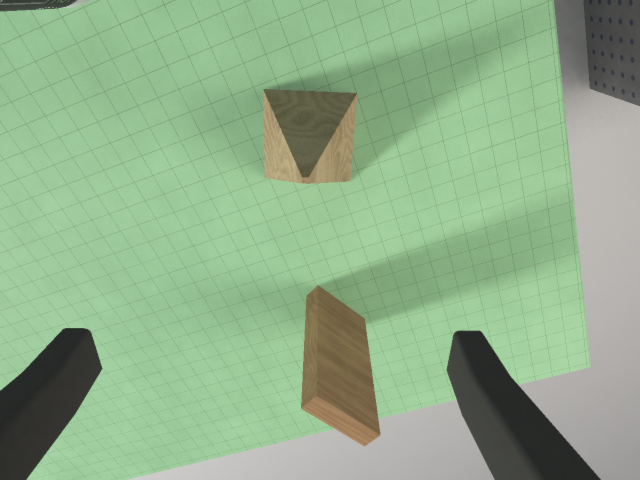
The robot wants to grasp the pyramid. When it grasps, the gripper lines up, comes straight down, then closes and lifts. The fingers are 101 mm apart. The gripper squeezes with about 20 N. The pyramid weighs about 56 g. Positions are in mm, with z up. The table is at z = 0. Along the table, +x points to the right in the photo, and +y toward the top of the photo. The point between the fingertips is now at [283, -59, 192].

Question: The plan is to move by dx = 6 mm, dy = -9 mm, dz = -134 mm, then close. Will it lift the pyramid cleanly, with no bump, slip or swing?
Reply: No

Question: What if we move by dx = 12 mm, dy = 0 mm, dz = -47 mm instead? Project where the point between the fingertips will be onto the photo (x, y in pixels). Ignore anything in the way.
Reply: [316, 264]

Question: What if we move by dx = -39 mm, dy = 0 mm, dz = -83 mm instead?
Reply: [204, 222]

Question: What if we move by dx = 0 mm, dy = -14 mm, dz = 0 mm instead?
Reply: [275, 385]

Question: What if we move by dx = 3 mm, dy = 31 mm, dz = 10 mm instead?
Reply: [275, 278]

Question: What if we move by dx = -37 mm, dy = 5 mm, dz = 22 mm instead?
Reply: [107, 398]

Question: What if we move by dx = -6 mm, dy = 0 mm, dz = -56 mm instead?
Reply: [272, 252]

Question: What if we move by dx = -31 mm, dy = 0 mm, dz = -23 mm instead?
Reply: [185, 303]

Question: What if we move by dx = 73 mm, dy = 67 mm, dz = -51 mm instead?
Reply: [512, 76]
